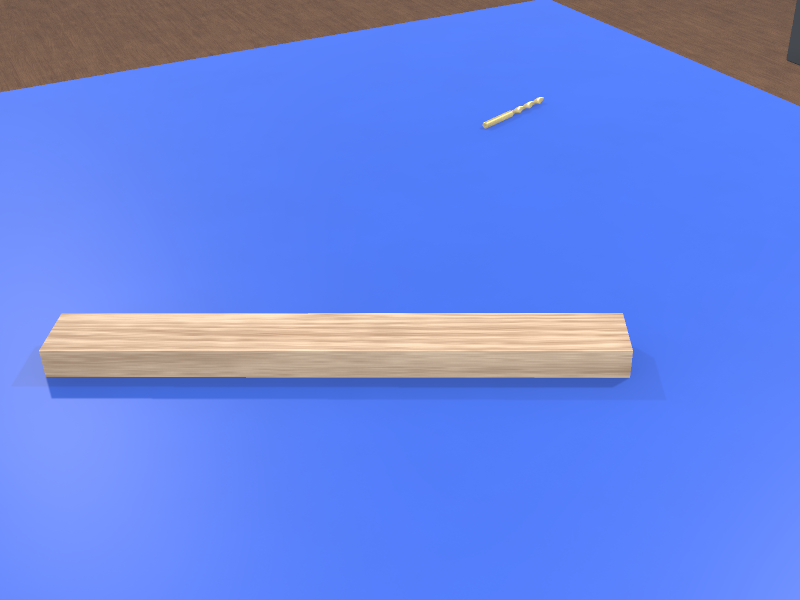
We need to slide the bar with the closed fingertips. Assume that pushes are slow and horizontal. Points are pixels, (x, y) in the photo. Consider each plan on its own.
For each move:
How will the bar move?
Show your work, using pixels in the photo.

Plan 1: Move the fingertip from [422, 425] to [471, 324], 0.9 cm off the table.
Center of mass: [335, 344]
Looking along the push, its line passes 5.8 cm right of the center of mass.
Pushing on the right turns it counterclockwise.
Answer: It slides, and turns counterclockwise by about 15° (seen from above).

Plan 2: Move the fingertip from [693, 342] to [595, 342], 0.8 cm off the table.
Center of mass: [335, 344]
The line of the push goes through the center of mass.
That leaves almost no lever to turn it.
Answer: It slides along with almost no turn.

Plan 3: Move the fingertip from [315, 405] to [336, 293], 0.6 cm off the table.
Center of mass: [335, 344]
Looking along the push, its line passes 0.5 cm left of the center of mass.
Pushing on the left turns it clockwise.
Answer: It slides, and turns clockwise by about 20° (seen from above).

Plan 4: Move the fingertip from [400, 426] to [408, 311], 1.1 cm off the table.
Center of mass: [335, 344]
Looking along the push, its line passes 3.3 cm right of the center of mass.
Pushing on the right turns it counterclockwise.
Answer: It slides, and turns counterclockwise by about 20° (seen from above).

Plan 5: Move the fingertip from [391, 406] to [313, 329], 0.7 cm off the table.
Center of mass: [335, 344]
Looking along the push, its line passes 0.3 cm left of the center of mass.
That leaves almost no lever to turn it.
Answer: It slides along with almost no turn.

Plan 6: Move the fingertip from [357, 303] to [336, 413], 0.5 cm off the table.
Center of mass: [335, 344]
Looking along the push, its line passes 0.6 cm left of the center of mass.
Pushing on the left turns it clockwise.
Answer: It slides, and turns clockwise by about 25° (seen from above).
